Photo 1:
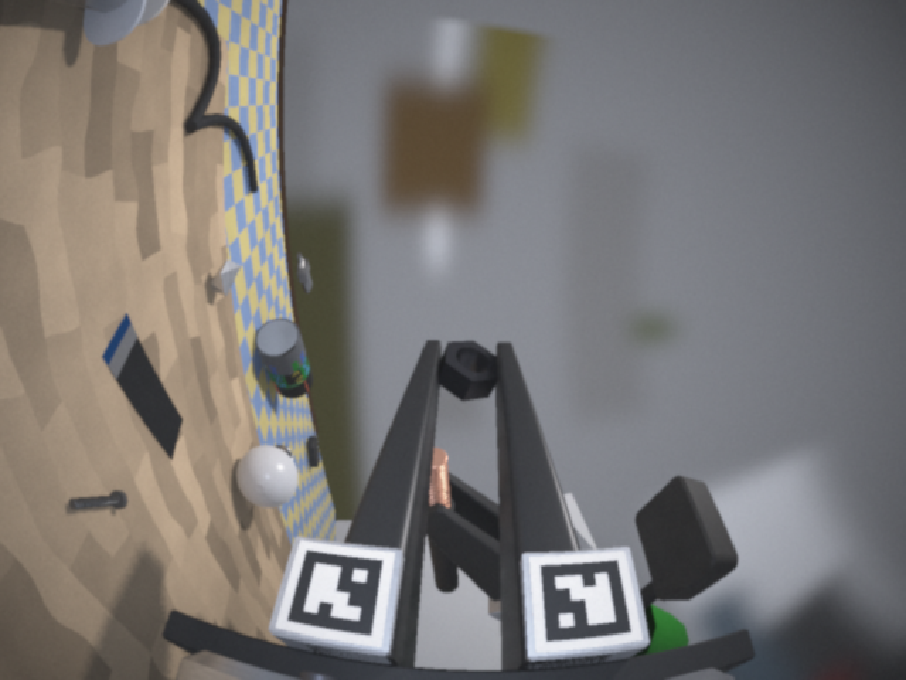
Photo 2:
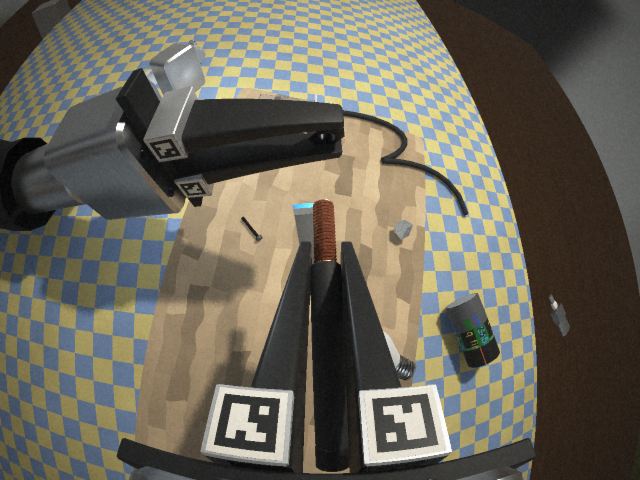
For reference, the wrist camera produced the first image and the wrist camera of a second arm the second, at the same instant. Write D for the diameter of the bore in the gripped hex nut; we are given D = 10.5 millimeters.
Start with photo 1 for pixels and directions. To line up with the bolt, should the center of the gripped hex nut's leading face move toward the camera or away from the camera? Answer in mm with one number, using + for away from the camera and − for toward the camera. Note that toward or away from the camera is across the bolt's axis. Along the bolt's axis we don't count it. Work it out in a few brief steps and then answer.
Photo 1: leading end at (463, 380), bolt at (433, 457)
Photo 2: leading end at (326, 138), bolt at (323, 204)
Let g be the gap along the axis, d the offset away from photo 1's camera, and s the offset to the right in photo 1
s ≈ 11.0 mm
In photo 1 it looks 21.7 mm out along the axis: 0.65 g + 0.76 d - 0.05 s = 21.7
In photo 2 it looks 33.1 mm out along the axis: 0.85 g - 0.05 d + 0.52 s = 33.1
Solving: g = 32.3 mm, d = 1.6 mm
Answer: -1.6
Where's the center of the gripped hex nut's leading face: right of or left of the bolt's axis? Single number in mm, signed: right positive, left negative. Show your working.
Leading end at (463, 380), bolt at (433, 457)
Gap along the axis ≈ 32.2 mm
Pushed straight on, it lands at (464, 452)
Its miss has a component of 31.6 px right
Scale that way ≈ 2.88 px/mm
Offset = 31.6 / 2.88 = 11.0 mm
Answer: 11.0
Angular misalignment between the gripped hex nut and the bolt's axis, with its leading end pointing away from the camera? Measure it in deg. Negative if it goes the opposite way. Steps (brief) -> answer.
Leading end at (463, 380)
10 mm back along its center line: (475, 355)
If it were straight, that would be at (462, 352)
The difference has a component of 1.8 px toward the camera
At about 2.03 px/mm, that's 1.8 / 2.03 = 0.9 mm
Its tail end leans asin(0.9 / 10) = 5° that way, so its leading end points away from the camera
Answer: 5
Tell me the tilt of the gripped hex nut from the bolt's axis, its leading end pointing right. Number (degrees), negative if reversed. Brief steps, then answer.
Leading end at (463, 380)
10 mm back along its center line: (475, 355)
If it were straight, that would be at (462, 352)
The difference has a component of 12.0 px right
At about 3.53 px/mm, that's 12.0 / 3.53 = 3.4 mm
Its tail end leans asin(3.4 / 10) = 20° that way, so its leading end points left
Answer: -20
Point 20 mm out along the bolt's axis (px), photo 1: (429, 415)
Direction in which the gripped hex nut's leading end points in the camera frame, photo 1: [-0.33, 0.75, 0.57]
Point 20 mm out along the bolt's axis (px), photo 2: (322, 170)
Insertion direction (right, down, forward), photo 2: [0.04, 0.91, -0.41]
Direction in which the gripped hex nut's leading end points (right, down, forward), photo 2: [0.09, 0.99, -0.06]
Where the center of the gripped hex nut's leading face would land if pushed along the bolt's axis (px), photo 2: (328, 191)
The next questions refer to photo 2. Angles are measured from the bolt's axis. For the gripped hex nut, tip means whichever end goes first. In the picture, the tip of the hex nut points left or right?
right
